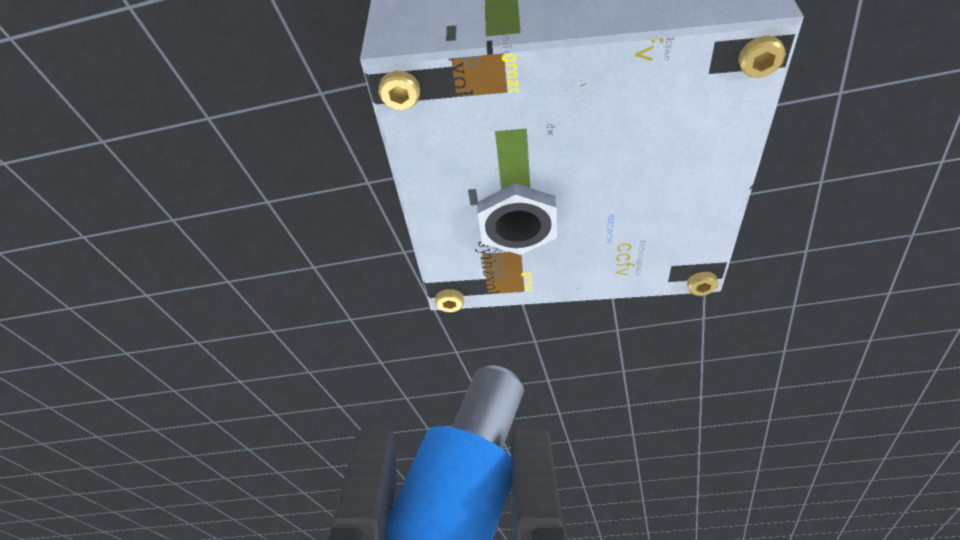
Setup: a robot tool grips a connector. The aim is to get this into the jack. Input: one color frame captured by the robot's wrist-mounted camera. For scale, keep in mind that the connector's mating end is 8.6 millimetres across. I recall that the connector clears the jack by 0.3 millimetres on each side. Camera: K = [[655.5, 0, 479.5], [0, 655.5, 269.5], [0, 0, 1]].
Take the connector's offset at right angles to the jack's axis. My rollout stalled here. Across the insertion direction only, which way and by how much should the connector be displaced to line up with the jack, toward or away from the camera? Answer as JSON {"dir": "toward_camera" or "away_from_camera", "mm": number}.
{"dir": "away_from_camera", "mm": 1.7}
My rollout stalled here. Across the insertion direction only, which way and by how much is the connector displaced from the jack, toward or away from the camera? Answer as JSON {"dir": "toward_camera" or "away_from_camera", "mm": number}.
{"dir": "toward_camera", "mm": 1.7}
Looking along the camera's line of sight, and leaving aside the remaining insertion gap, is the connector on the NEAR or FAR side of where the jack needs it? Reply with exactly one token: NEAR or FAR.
NEAR
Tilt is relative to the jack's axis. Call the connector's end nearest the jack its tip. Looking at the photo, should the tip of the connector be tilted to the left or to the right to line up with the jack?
To the left.
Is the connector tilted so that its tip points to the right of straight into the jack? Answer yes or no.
yes
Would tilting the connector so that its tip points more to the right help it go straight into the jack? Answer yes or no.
no
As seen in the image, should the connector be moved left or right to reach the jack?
Right
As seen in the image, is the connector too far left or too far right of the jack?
Too far left
